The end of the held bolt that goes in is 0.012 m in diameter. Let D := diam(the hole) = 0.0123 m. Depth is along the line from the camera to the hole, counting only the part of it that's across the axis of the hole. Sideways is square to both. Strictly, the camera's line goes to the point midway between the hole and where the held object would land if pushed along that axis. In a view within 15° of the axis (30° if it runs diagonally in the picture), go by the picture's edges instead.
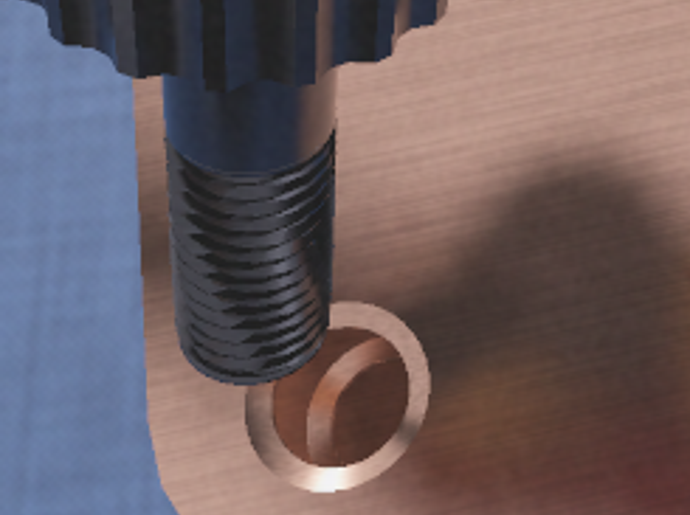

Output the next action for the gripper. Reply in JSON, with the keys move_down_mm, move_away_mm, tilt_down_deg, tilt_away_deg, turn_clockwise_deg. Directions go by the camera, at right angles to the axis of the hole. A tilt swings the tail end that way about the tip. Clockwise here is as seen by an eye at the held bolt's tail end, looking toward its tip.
{"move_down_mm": 2.1, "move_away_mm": -3.8, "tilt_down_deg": 29, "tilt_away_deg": 3, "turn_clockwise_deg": 0}

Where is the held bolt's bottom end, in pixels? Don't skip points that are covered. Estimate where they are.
[254, 326]

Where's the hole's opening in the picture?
[337, 394]

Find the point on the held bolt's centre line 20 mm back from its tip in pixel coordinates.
[252, 169]

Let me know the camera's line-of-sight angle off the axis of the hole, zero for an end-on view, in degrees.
19.3

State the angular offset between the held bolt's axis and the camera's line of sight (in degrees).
34.8

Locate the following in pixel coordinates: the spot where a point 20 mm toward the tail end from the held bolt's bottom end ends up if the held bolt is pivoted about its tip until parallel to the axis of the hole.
[155, 277]

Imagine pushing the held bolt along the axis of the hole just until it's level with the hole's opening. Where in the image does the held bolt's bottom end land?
[312, 355]

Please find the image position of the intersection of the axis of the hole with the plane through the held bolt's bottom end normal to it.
[280, 369]
